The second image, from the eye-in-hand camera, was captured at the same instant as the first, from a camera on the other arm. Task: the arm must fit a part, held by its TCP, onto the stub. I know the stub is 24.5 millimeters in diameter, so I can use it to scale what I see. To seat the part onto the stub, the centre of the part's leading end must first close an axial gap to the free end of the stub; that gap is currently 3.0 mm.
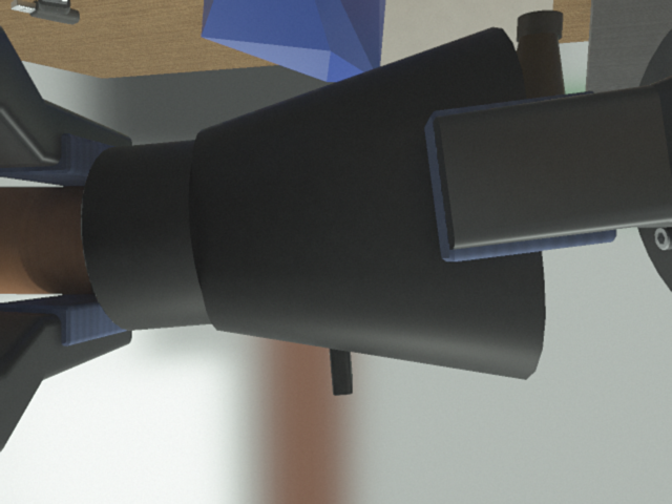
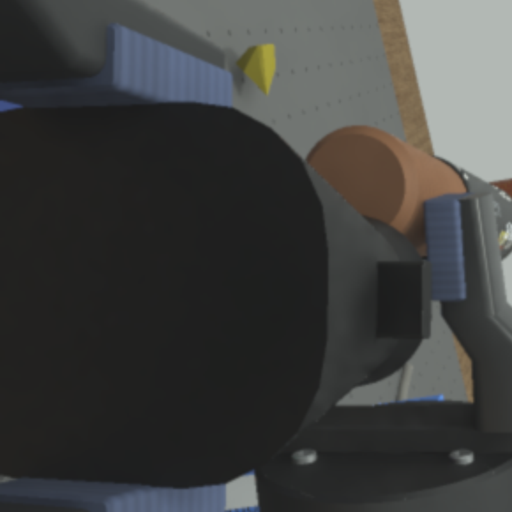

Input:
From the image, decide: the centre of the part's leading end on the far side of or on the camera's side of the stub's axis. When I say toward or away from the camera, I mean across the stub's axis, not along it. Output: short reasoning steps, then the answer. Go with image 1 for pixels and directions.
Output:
Image 1: leading end at [128, 239], stub at [161, 240]
Image 2: leading end at [350, 300], stub at [354, 186]
Let g be the gap along the axis, d the offset away from image 1's camera, and s the offset downward in image 1
s ≈ -0.3 mm
In image 1 it looks -5.7 mm out along the axis: 0.92 g + 0.38 d = -5.7
In image 2 it looks 21.0 mm across the axis (down is positive): -0.95 d - 0.32 s = 21.0
Solving: g = 2.9 mm, d = -22.0 mm
Answer: Camera's side

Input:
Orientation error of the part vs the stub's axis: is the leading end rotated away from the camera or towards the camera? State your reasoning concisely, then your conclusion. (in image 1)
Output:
If it were straight, the part would be seen about 64° from end-on
It's seen about 66° from end-on
Its tail end leans 66 - 64 = 2° away from the camera, so its leading end points towards the camera
Answer: Towards
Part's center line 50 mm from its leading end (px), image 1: [404, 215]
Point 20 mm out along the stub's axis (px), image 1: [249, 240]
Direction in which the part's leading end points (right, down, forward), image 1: [-1.00, 0.08, 0.02]
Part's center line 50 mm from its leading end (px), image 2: [184, 296]
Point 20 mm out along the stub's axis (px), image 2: [311, 173]
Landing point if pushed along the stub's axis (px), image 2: [356, 300]
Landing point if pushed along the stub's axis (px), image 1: [112, 239]
